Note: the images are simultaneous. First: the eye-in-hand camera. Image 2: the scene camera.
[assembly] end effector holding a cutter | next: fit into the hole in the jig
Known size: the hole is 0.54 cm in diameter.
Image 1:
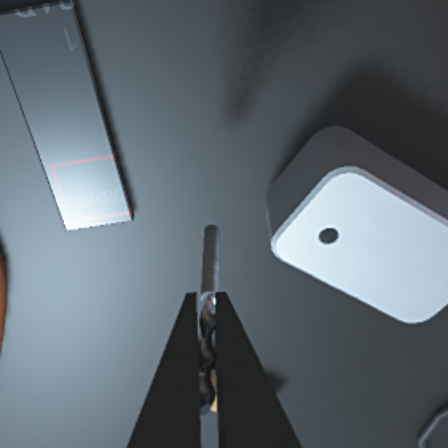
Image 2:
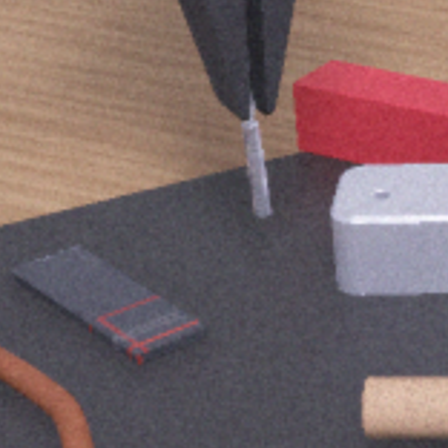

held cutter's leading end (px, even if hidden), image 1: (212, 229)
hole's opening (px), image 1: (328, 236)
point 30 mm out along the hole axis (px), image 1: (348, 312)
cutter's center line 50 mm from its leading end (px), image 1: (206, 376)
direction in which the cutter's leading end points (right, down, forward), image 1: [0.04, -0.69, 0.72]
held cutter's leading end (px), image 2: (263, 214)
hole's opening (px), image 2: (380, 195)
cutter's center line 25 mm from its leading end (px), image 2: (250, 127)
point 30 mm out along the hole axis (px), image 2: (372, 90)
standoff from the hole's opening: 1.8 mm
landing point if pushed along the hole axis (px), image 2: (263, 220)
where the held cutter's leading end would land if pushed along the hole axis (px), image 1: (211, 225)
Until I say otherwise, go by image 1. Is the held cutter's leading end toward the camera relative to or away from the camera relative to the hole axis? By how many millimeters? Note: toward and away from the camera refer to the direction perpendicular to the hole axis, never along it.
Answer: toward, 10.1 mm
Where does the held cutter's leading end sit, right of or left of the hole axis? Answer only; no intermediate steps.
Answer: left
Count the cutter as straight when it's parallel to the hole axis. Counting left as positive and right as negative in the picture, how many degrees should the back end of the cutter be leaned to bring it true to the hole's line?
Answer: -3.5°
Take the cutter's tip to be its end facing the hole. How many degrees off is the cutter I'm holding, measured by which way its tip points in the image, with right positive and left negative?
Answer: 3.5°
